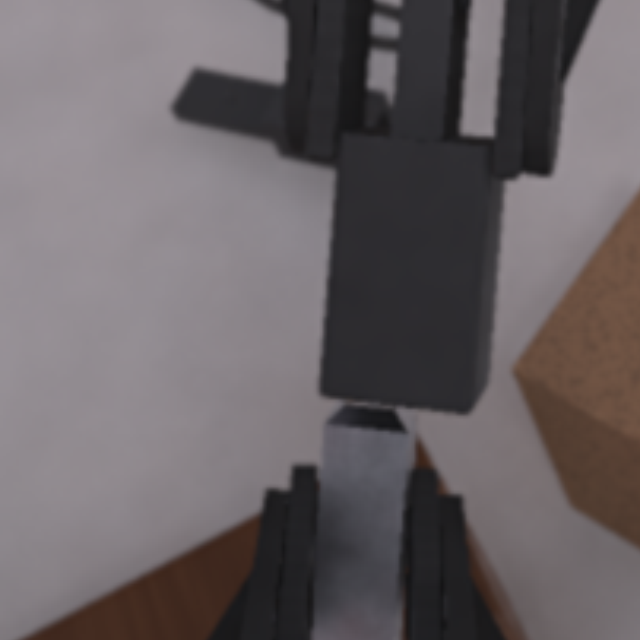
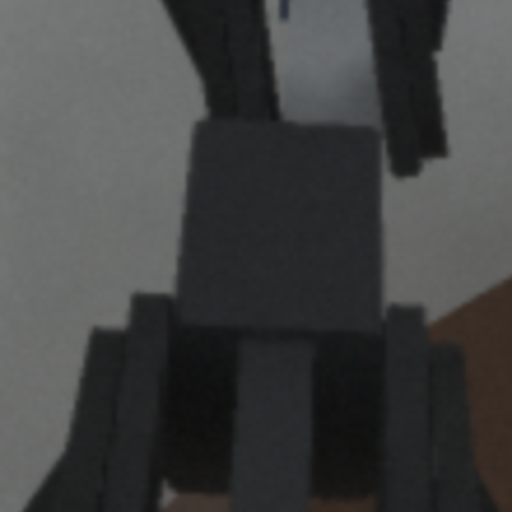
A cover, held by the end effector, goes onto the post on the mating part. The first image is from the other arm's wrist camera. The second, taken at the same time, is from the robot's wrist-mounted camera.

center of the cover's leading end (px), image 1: (406, 390)
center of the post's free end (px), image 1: (373, 399)
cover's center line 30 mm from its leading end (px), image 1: (434, 41)
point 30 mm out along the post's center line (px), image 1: (398, 63)
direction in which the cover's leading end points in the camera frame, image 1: [-0.08, 1.00, -0.01]
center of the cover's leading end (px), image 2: (283, 197)
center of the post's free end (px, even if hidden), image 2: (330, 231)
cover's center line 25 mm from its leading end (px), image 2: (271, 450)
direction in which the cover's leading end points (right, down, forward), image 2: [-0.01, -0.39, 0.92]
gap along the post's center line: 2 mm
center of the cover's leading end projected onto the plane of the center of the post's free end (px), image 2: (284, 179)
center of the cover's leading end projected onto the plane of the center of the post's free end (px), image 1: (404, 418)
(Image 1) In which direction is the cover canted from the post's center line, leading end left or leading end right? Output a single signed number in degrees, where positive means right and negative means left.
0
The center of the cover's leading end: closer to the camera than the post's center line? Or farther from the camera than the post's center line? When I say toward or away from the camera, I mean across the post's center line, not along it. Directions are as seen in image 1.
closer
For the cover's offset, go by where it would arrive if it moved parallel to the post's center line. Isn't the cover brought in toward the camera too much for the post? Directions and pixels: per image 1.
Yes
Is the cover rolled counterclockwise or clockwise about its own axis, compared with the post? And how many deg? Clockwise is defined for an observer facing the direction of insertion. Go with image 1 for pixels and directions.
clockwise, 3 deg
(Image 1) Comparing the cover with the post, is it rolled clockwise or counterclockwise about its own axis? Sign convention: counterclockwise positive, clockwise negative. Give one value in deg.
-3
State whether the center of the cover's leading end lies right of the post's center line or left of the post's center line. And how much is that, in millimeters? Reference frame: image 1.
right, 3 mm
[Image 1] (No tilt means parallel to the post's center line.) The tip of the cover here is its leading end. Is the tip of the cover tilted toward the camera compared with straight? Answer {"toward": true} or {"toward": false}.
{"toward": true}
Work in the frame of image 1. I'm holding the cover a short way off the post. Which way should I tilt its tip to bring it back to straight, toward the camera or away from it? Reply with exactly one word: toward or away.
away
